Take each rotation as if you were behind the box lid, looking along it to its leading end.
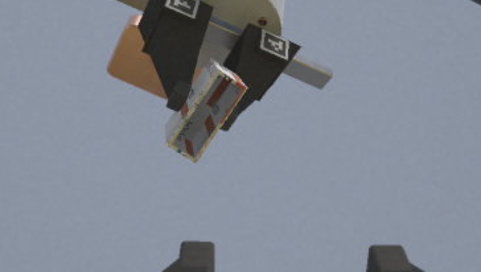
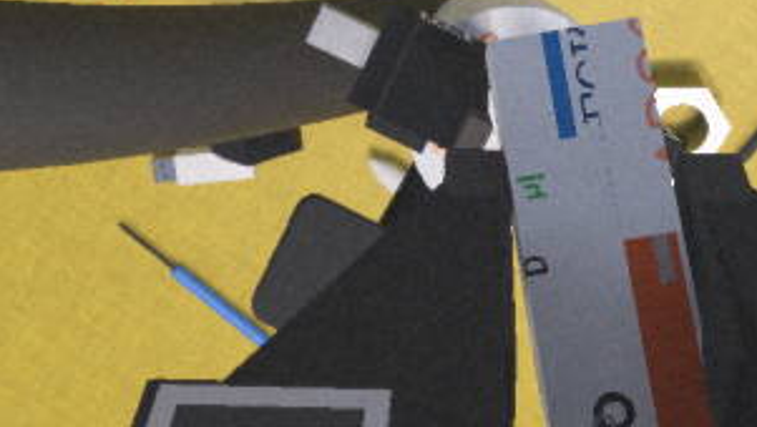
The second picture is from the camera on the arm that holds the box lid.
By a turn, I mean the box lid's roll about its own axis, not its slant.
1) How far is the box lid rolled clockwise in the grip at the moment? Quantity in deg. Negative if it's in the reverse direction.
-10
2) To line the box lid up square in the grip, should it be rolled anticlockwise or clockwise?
Clockwise
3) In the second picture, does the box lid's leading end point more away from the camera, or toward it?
Away
